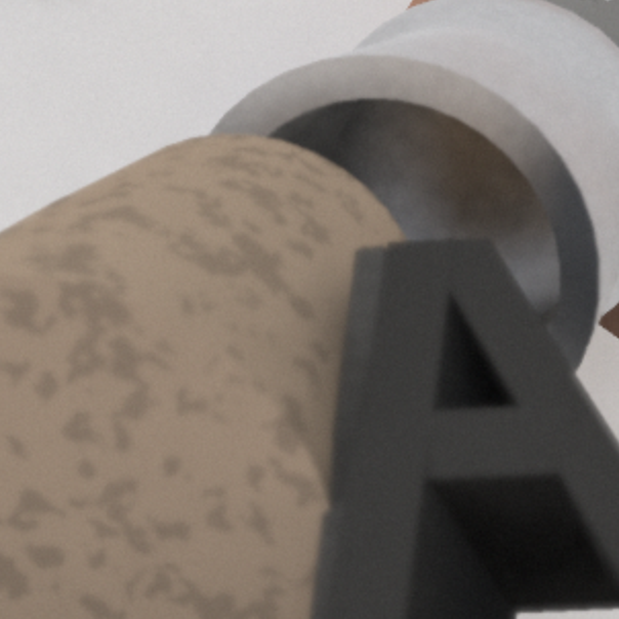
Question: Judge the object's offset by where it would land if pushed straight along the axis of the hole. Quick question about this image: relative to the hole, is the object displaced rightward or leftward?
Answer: It's displaced leftward.

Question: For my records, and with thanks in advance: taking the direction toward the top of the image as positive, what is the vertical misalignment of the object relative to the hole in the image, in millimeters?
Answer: +0.9 mm

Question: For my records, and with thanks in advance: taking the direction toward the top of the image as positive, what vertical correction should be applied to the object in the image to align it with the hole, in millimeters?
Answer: -0.9 mm

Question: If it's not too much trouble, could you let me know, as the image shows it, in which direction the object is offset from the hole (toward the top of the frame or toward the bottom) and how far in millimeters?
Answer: Toward the top of the frame, 0.9 mm

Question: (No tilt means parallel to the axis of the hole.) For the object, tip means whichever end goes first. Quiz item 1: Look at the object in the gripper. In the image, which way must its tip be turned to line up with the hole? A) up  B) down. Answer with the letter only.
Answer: B

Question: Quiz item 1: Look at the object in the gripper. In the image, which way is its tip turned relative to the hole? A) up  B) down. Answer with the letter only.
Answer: A
